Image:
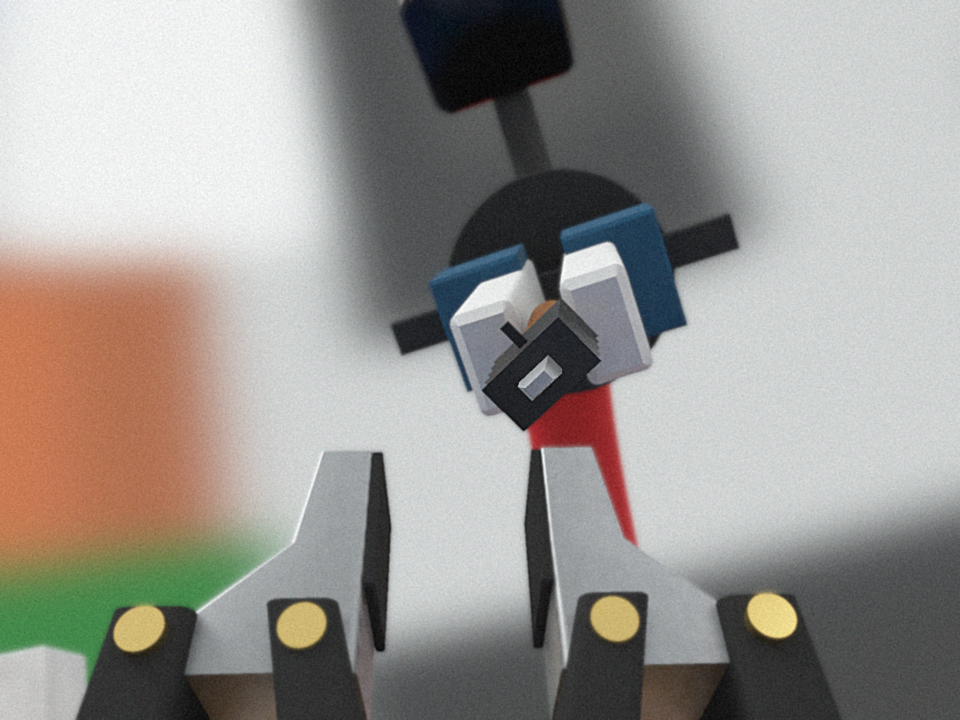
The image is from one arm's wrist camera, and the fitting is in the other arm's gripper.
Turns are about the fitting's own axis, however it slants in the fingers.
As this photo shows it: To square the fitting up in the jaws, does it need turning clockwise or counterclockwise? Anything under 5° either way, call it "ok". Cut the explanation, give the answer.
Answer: clockwise
